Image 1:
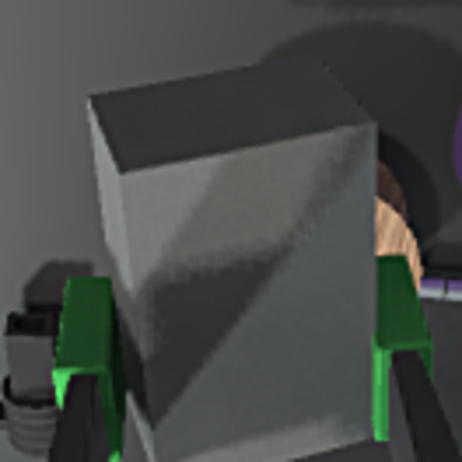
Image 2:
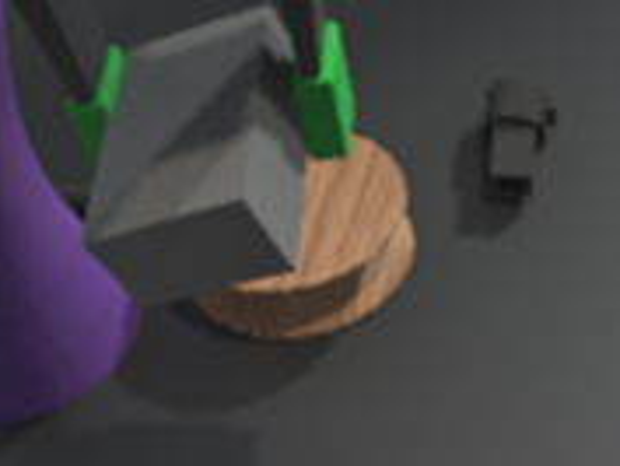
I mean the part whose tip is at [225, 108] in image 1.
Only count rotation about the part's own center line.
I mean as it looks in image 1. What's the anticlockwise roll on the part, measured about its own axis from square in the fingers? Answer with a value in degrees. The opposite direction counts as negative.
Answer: +14
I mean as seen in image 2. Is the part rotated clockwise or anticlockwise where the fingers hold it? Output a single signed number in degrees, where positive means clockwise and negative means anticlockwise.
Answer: -14
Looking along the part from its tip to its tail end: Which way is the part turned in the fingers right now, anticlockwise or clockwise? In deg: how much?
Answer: 14° anticlockwise
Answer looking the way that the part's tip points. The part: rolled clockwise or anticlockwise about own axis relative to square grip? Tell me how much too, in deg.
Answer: 14° clockwise
